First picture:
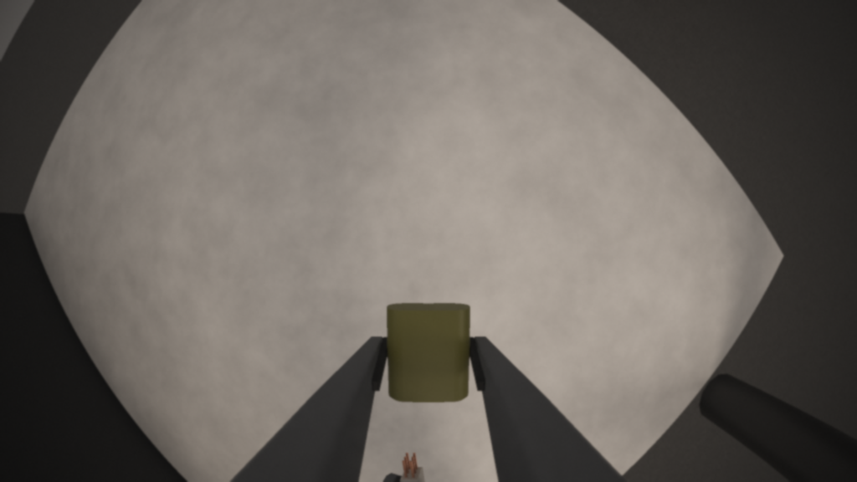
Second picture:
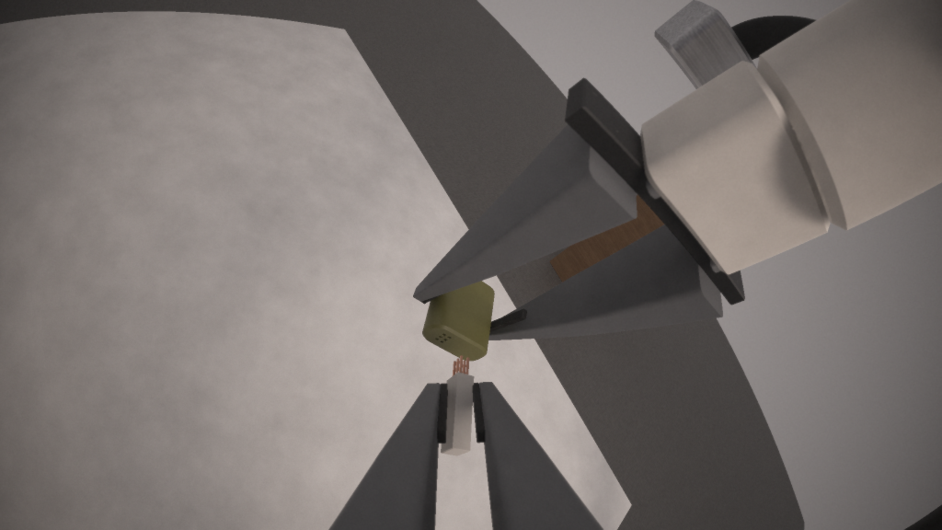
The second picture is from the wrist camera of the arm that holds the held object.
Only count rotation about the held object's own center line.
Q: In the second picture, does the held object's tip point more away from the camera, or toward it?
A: away
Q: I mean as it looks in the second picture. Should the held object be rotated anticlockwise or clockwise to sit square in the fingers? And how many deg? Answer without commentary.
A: 28° anticlockwise
